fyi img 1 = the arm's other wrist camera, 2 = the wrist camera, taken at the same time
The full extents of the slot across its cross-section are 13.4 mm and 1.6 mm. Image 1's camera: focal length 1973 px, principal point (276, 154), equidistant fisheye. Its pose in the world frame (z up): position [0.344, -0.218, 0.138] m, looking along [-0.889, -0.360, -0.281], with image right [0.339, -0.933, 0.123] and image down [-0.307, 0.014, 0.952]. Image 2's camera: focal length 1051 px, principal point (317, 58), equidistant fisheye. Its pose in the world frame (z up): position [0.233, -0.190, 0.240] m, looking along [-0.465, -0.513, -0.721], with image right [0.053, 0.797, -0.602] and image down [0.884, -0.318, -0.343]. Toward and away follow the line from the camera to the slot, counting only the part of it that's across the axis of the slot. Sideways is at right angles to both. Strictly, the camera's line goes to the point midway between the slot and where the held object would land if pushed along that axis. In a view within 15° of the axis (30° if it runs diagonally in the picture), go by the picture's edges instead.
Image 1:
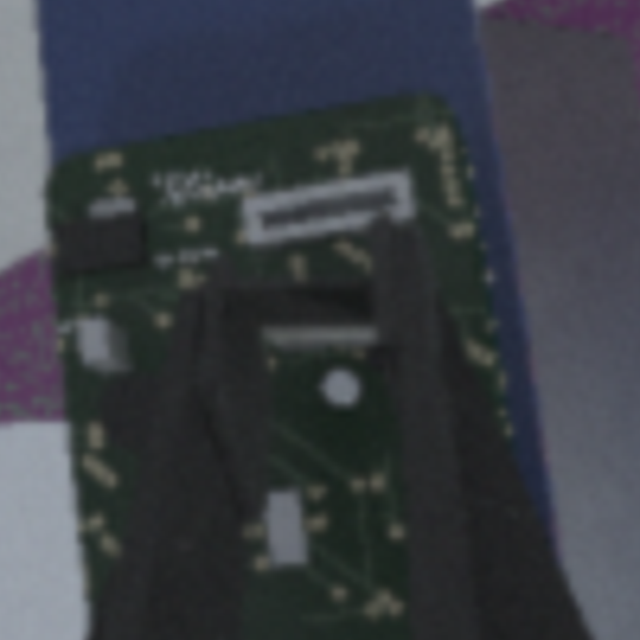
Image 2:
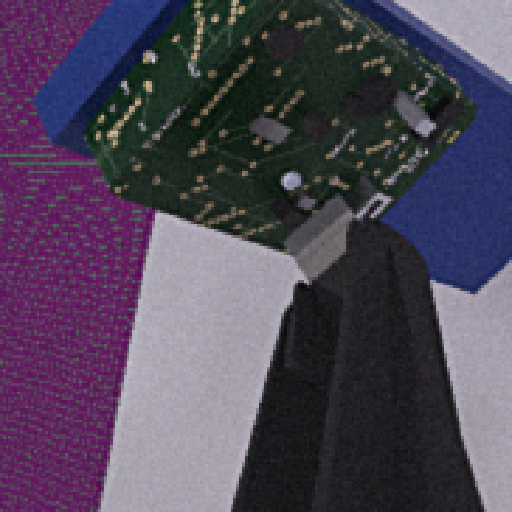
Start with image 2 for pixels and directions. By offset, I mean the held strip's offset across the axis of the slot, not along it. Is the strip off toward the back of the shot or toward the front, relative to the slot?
Toward the front
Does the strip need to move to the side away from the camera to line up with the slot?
Yes
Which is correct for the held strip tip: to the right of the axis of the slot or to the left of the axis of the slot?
Left
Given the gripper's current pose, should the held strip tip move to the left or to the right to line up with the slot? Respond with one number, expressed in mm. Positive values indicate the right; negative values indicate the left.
5
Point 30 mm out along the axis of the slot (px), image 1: (267, 125)
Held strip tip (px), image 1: (347, 341)
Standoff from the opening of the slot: 2 mm
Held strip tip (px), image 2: (311, 218)
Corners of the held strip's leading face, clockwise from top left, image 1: (281, 337), (414, 335), (414, 345), (281, 347)
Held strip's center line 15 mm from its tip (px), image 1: (320, 313)
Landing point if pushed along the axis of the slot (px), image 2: (307, 211)
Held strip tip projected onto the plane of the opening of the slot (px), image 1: (350, 344)
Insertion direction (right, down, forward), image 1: [0.19, 0.26, 0.95]
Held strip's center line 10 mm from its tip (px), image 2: (339, 259)
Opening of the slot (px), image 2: (355, 227)
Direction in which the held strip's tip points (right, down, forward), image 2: [-0.46, -0.59, 0.66]
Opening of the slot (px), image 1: (327, 207)
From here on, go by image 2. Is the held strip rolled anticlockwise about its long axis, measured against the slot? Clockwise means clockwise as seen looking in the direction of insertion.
No
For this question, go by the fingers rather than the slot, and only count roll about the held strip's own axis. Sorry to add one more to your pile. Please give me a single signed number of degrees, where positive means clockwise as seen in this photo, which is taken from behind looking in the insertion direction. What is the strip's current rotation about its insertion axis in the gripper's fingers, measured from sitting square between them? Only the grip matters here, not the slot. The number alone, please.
14
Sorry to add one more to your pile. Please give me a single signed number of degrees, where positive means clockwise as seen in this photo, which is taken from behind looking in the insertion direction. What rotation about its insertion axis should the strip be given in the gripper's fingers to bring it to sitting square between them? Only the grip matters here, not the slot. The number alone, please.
-14
